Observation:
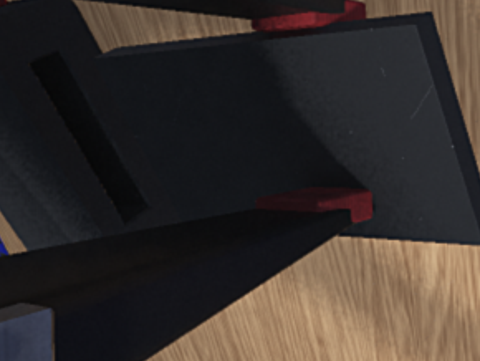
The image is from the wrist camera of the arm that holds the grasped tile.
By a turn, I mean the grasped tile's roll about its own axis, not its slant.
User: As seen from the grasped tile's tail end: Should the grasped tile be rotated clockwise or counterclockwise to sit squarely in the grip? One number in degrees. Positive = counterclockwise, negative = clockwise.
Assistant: -27

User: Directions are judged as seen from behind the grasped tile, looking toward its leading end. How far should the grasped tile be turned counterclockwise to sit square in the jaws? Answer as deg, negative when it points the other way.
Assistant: -27
